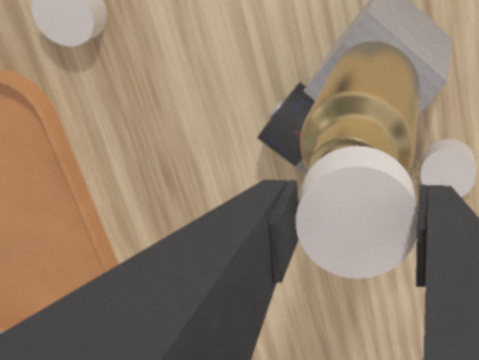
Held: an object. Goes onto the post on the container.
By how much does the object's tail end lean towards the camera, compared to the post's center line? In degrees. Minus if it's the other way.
2
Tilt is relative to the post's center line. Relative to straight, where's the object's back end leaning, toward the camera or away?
It's leaning toward the camera.
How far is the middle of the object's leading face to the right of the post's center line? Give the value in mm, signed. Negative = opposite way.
4
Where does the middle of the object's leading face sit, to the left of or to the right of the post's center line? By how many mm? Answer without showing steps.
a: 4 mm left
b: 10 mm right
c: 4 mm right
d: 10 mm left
c
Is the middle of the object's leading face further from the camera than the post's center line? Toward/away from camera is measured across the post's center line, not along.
no
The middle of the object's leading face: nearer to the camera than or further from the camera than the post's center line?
nearer
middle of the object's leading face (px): (358, 200)
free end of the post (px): (349, 177)
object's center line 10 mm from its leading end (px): (358, 217)
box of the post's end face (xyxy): [308, 139, 389, 213]
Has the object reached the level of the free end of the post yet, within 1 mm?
no
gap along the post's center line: 24 mm
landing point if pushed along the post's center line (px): (366, 165)
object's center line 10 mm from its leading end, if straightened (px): (354, 218)
